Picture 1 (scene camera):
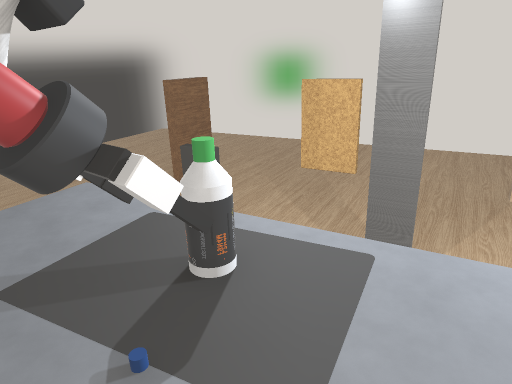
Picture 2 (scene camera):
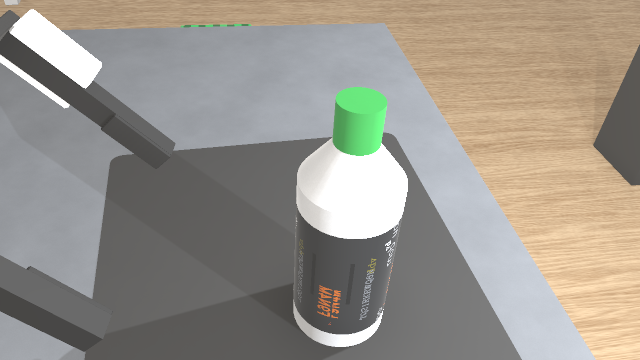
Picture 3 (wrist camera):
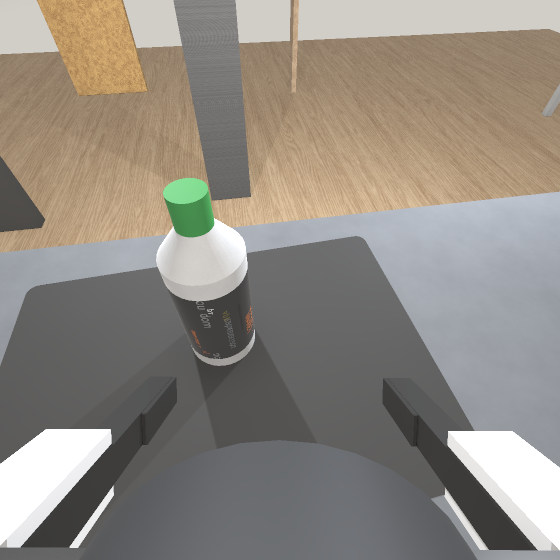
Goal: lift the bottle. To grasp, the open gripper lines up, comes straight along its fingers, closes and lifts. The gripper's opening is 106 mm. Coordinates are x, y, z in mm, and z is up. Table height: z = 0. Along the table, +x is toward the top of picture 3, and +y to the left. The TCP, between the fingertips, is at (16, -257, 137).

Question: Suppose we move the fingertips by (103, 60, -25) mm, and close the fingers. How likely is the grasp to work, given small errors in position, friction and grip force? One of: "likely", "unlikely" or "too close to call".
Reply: likely

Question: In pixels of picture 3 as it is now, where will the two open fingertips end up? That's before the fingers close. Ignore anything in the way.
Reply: (135, 272) and (270, 272)

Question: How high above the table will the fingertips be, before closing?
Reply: 112 mm

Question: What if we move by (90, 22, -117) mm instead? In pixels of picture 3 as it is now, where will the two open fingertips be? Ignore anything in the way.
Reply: (202, 344) and (311, 344)

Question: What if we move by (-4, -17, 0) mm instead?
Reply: (208, 396) and (417, 397)

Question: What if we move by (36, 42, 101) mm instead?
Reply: (6, 176) and (311, 177)

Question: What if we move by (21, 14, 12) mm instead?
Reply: (153, 341) and (353, 342)

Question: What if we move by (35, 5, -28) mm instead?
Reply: (190, 352) and (352, 353)

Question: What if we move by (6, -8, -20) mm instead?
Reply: (201, 393) and (385, 393)

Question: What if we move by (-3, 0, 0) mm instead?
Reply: (175, 396) and (383, 397)

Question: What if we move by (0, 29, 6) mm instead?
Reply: (116, 385) and (327, 386)
